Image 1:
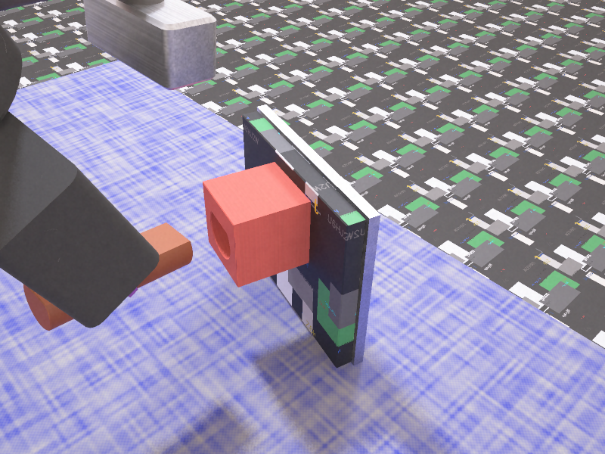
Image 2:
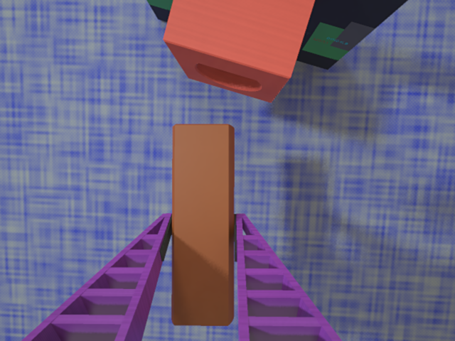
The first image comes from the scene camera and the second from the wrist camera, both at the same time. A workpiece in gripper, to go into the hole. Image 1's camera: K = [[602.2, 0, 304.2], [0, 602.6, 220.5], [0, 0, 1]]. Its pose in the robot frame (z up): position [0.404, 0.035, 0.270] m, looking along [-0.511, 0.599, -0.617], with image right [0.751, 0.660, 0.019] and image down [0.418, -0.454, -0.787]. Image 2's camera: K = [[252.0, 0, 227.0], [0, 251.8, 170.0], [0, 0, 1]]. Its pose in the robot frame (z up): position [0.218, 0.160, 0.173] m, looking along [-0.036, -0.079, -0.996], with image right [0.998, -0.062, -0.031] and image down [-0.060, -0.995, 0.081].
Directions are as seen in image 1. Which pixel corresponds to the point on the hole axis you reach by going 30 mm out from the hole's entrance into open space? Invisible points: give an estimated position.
(163, 252)

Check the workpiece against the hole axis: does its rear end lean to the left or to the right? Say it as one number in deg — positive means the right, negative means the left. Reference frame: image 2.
16

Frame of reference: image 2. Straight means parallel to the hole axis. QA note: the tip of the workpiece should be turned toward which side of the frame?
Right

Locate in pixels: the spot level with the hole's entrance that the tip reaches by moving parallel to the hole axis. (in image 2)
(218, 75)

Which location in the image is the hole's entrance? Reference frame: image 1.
(219, 234)

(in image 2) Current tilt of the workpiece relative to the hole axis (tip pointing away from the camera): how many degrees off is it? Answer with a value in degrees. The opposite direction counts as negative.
8

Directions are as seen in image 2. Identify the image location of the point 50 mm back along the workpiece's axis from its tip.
(203, 255)

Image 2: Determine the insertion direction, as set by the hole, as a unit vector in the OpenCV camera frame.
[0.29, -0.95, -0.09]

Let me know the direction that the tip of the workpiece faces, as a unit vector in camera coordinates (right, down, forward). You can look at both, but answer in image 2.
[0.00, -1.00, 0.02]

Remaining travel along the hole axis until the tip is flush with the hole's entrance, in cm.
2.06 cm

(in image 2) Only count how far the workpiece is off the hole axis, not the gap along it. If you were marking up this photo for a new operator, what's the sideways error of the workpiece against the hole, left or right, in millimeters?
Left, 3.8 mm

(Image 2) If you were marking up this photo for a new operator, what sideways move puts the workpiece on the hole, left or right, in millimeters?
Right, 3.8 mm

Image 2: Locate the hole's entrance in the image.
(228, 78)

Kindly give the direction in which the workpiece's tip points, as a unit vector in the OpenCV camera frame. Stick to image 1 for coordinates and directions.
[0.70, -0.35, 0.63]

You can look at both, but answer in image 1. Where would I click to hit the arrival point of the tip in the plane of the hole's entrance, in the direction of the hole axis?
(217, 230)

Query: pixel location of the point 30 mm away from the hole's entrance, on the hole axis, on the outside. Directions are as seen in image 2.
(206, 153)

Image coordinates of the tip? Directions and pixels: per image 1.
(178, 242)

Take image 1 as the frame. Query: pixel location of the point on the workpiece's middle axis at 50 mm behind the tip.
(87, 283)

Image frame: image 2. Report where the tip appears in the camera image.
(203, 127)

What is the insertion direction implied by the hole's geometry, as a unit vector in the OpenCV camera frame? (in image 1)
[0.88, -0.28, 0.39]

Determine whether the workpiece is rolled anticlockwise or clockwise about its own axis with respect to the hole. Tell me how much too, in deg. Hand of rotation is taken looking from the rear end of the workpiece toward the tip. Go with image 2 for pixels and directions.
0 deg

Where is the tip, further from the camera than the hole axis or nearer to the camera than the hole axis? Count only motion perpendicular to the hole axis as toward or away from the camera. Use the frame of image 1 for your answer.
Further

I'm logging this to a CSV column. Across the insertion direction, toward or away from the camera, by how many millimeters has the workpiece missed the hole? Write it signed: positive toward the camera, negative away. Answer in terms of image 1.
-3.1
